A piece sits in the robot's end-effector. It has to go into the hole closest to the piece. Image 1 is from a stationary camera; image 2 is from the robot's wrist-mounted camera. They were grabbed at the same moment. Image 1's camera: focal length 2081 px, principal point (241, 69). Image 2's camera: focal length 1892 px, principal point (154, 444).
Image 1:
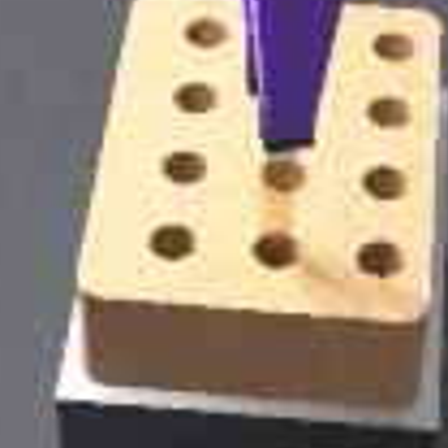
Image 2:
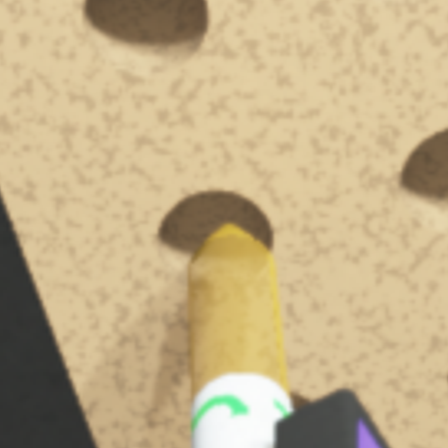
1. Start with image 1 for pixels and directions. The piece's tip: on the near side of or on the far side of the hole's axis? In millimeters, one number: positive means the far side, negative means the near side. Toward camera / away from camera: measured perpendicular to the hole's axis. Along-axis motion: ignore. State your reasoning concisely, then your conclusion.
Image 1: leading end at (274, 244), hole at (276, 250)
Image 2: leading end at (228, 233), hole at (215, 241)
Let g be the gap along the axis, d the offset away from image 1's camera, and s the offset to the right in image 1
s ≈ -0.5 mm
In image 1 it looks 1.3 mm out along the axis: 0.67 g + 0.74 d = 1.3
In image 2 it looks 1.4 mm across the axis (right is positive): 0.96 d + 0.27 s = 1.4
Solving: g = 0.2 mm, d = 1.6 mm
Answer: 1.6
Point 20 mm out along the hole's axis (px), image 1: (278, 192)
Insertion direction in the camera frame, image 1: [-0.01, 0.73, 0.68]
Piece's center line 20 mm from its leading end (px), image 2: (235, 340)
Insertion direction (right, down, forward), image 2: [0.00, -0.58, 0.81]
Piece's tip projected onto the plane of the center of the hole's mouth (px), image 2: (228, 233)
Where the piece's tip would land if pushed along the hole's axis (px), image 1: (274, 245)
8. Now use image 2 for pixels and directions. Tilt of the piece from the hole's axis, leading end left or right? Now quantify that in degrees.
0°
